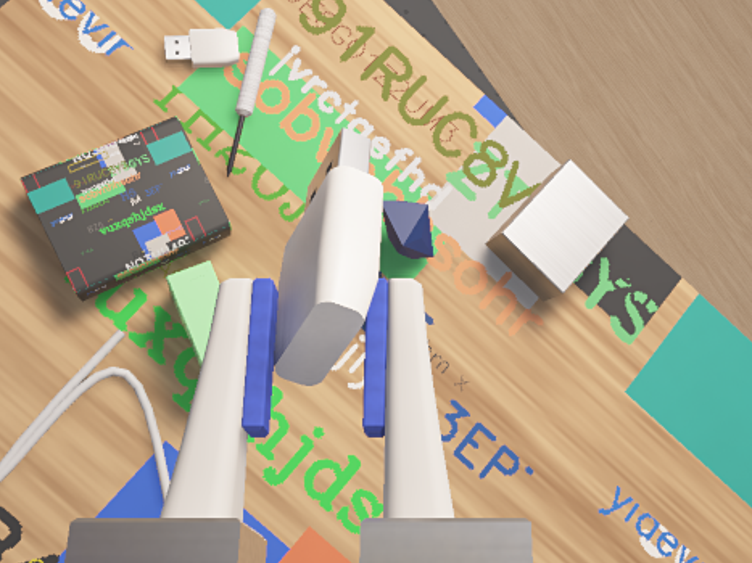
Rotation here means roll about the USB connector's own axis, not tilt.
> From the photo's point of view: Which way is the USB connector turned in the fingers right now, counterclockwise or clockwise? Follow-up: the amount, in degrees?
clockwise, 29 degrees
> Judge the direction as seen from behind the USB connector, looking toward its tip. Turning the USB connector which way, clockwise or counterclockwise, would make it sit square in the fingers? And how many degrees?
counterclockwise, 29 degrees
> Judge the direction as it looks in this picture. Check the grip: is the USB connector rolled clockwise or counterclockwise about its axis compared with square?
clockwise
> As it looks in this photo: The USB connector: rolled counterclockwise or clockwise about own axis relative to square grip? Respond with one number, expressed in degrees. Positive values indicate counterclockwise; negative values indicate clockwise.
-29
